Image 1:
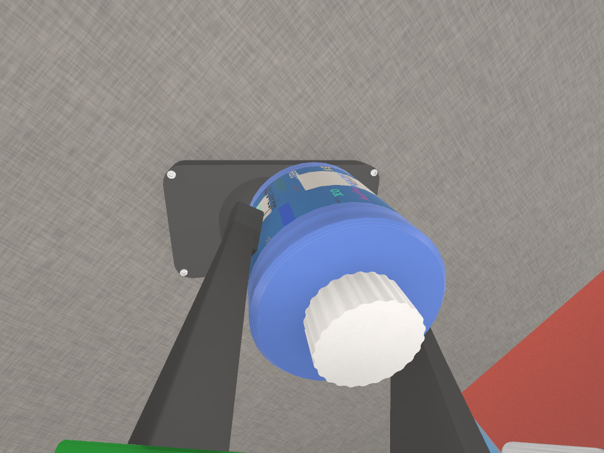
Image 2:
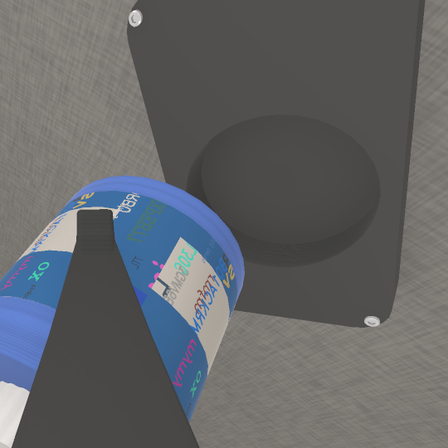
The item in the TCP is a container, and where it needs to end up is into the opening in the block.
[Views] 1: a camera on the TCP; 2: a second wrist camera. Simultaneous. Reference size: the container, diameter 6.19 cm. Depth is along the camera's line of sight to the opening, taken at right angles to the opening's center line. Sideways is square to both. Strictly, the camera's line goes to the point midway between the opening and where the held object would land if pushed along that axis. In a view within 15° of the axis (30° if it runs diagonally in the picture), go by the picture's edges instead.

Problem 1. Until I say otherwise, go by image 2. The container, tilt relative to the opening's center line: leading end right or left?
Left

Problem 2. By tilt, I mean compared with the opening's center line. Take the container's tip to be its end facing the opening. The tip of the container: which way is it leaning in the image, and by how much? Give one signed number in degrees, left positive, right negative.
5°

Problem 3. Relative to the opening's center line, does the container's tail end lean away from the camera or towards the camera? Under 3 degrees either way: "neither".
neither
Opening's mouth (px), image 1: (267, 223)
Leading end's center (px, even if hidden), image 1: (309, 223)
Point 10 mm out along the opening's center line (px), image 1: (269, 229)
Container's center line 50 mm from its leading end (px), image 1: (339, 284)
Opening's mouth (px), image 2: (268, 200)
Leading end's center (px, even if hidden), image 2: (145, 254)
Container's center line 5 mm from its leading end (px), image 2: (139, 264)
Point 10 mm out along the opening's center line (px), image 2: (260, 214)
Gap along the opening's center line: 54.2 mm
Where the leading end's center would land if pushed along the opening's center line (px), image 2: (207, 174)
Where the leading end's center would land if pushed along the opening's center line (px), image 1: (287, 193)

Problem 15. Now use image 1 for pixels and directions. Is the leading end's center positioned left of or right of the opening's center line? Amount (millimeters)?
Right, 21.4 mm

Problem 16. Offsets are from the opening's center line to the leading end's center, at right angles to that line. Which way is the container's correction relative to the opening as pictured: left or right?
Left
